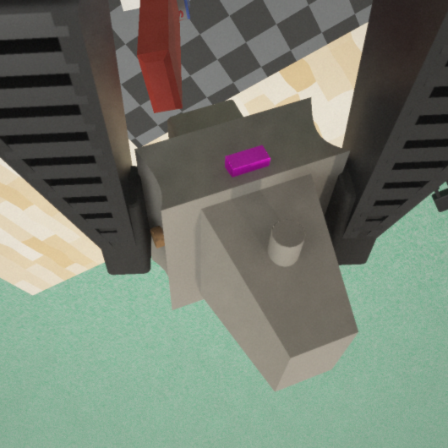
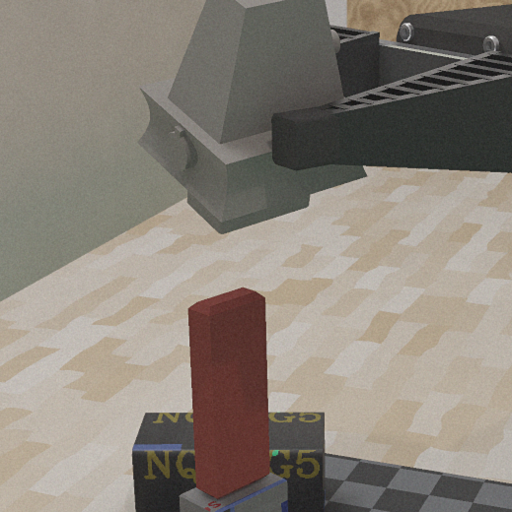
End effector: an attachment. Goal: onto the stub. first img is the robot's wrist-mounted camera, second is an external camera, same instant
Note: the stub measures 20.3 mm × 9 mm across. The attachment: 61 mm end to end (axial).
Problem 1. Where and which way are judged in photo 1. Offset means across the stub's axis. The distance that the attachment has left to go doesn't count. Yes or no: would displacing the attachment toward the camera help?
No
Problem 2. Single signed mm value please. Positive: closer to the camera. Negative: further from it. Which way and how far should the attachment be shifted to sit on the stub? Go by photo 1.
-1
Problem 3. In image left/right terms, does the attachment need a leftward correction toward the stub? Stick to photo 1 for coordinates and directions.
Yes
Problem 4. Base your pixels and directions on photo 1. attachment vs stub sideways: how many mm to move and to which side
10 mm, left
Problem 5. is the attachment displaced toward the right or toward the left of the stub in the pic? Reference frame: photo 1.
toward the right
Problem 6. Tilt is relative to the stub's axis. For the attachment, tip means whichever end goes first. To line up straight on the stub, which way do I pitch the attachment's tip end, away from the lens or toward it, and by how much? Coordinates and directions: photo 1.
Away from the lens, 5.3°
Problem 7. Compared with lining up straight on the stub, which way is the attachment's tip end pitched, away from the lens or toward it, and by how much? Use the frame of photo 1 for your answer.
Toward the lens, 5.3°
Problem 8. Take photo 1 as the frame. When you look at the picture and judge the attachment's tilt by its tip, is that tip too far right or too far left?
The tip is too far left.
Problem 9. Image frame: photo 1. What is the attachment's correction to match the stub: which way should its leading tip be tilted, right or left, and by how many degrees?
Right, 19.2 degrees
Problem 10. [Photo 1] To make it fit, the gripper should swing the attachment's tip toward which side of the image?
Right
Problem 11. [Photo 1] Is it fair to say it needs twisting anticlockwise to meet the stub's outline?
Yes
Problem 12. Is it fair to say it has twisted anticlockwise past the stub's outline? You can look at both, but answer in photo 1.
No
